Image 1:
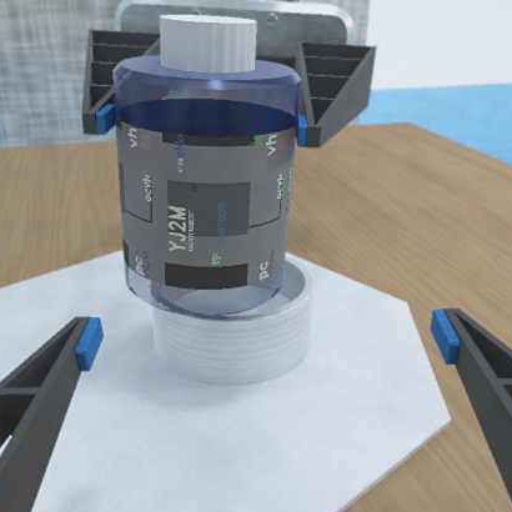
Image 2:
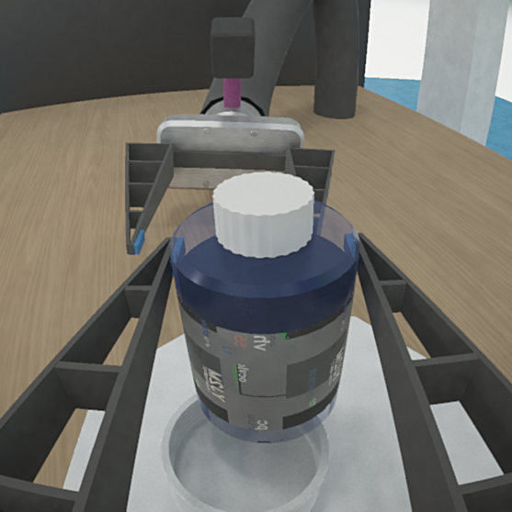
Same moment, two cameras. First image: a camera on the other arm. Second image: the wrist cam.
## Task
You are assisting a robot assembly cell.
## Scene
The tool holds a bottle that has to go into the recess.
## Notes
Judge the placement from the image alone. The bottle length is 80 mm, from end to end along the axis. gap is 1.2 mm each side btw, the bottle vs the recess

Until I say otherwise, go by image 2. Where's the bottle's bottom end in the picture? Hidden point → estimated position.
[267, 386]

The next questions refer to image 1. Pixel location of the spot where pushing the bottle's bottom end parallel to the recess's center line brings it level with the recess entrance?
[205, 305]

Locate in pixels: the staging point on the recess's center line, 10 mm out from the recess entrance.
[231, 255]

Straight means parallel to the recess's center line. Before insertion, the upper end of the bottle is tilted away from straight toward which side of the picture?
Right

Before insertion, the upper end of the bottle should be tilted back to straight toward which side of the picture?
Left

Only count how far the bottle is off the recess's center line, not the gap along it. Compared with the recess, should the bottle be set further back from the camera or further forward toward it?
Further back

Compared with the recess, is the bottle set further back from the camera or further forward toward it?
Further forward

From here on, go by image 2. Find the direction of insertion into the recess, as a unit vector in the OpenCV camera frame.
[-0.02, 0.86, 0.51]

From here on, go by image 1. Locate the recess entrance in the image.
[231, 279]

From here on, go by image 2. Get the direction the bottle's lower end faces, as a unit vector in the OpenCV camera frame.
[0.03, 0.86, 0.51]

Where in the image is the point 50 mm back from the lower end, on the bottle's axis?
[265, 282]

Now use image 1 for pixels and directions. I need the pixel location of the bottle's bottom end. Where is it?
[204, 280]

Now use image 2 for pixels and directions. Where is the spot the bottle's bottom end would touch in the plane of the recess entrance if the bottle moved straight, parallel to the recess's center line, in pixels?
[266, 401]

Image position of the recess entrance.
[245, 444]

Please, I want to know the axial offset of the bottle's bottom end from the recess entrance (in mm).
9.6 mm

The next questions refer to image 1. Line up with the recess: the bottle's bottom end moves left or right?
Right

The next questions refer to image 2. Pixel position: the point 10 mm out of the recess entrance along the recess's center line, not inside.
[245, 430]

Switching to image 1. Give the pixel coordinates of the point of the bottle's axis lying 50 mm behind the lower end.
[207, 130]
